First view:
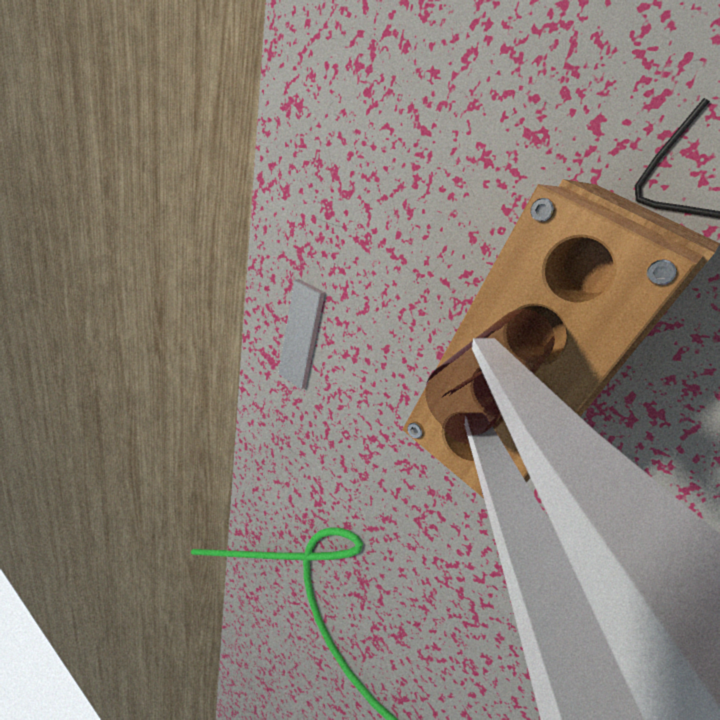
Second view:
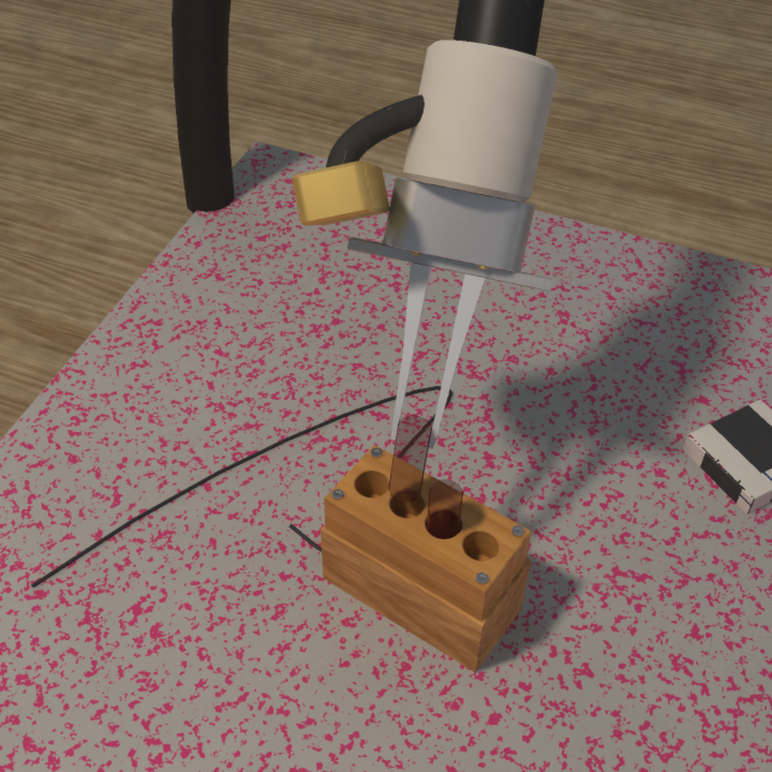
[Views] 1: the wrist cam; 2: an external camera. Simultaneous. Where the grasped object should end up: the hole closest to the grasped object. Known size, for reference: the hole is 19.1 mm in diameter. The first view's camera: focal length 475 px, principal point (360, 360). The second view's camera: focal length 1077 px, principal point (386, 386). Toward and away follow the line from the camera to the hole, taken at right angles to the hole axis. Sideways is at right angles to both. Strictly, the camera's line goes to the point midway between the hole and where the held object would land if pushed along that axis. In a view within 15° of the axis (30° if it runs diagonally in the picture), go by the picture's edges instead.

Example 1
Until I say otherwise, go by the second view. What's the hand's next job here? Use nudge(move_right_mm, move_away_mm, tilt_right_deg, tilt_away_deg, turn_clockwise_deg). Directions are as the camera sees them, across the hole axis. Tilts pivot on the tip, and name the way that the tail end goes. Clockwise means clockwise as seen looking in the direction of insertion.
nudge(1.8, -0.6, -5, -3, 0)
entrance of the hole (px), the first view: (534, 335)
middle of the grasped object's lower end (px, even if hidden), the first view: (524, 336)
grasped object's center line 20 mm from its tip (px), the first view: (503, 357)
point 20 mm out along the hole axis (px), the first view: (511, 349)
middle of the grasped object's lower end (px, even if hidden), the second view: (404, 490)
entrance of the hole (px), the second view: (407, 503)
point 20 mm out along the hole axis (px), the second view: (408, 480)
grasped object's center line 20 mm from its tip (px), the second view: (408, 465)
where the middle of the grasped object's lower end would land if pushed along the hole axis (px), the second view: (404, 502)
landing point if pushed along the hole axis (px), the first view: (536, 330)
